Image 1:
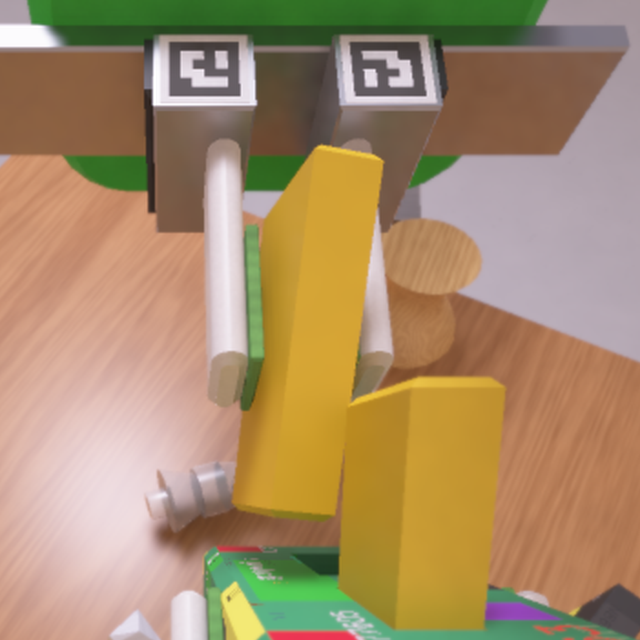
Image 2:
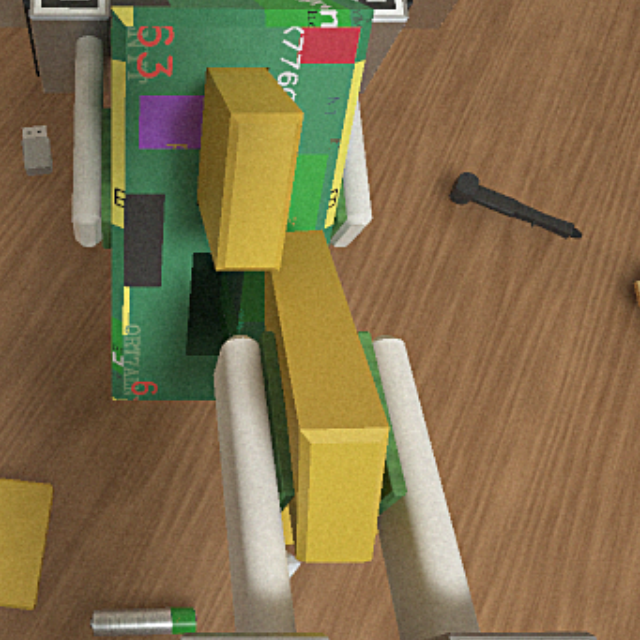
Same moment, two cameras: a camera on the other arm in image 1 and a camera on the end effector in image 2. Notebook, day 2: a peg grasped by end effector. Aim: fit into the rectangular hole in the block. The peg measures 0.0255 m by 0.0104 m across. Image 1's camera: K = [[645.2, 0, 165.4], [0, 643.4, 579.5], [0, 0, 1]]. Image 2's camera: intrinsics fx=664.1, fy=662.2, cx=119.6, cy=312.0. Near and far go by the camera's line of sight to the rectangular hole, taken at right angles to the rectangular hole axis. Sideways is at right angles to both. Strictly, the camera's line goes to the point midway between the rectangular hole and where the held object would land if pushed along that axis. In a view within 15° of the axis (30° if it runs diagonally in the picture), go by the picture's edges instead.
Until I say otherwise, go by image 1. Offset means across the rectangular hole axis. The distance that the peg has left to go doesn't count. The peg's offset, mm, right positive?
-10 mm
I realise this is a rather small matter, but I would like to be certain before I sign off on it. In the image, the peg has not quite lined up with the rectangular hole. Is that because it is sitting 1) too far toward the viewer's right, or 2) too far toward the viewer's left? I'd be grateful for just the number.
2
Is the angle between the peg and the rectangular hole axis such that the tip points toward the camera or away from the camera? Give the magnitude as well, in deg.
Toward, 3.2°
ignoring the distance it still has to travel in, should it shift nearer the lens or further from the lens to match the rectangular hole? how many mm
further from the lens, 13 mm
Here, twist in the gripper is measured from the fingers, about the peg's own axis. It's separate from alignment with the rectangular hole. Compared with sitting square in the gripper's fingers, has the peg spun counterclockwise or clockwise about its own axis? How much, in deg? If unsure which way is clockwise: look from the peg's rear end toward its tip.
Counterclockwise, 7.7°
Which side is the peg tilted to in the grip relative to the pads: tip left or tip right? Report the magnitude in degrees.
Left, 5.7°
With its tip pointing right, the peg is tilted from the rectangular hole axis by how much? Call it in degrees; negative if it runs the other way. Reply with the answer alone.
-5.1
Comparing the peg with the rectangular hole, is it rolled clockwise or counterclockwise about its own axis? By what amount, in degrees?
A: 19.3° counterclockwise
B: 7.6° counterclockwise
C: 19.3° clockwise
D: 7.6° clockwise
B
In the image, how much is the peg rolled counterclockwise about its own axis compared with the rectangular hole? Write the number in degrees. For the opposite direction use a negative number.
7.6
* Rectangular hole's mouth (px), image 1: (332, 563)
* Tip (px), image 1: (277, 515)
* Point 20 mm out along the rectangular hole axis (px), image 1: (337, 458)
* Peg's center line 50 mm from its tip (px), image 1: (315, 207)
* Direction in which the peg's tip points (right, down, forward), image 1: [-0.10, 0.98, 0.14]
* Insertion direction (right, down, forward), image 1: [0.00, 0.98, 0.18]
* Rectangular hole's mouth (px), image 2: (214, 306)
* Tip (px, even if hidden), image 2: (291, 287)
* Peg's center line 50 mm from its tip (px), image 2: (335, 486)
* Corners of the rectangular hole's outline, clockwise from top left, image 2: (192, 252), (246, 252), (234, 355), (185, 355)
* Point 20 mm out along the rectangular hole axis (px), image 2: (227, 361)
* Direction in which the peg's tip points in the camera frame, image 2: [0.09, -0.56, 0.82]
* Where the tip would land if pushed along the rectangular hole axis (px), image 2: (280, 262)
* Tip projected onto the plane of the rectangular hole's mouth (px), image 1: (275, 573)
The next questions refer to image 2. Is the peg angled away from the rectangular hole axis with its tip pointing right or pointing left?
Right
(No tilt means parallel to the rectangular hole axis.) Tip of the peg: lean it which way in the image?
Left
